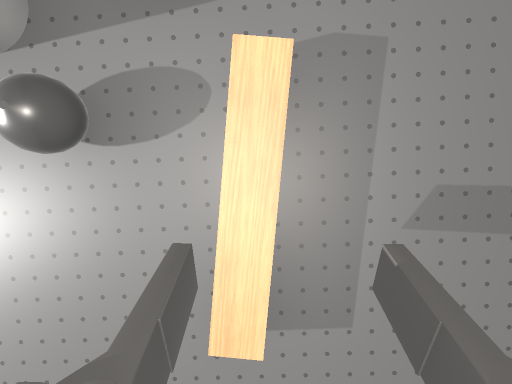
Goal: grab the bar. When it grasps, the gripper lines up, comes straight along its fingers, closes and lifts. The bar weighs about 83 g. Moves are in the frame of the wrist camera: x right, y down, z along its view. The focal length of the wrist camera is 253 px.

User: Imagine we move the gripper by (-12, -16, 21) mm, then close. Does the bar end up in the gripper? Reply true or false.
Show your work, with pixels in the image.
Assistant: Open fingertips: (180, 220) and (331, 220)
Their height above the table: 36 mm
Way in: clear.
Between the pads: nothing. They close 6 mm short of it.
Answer: false
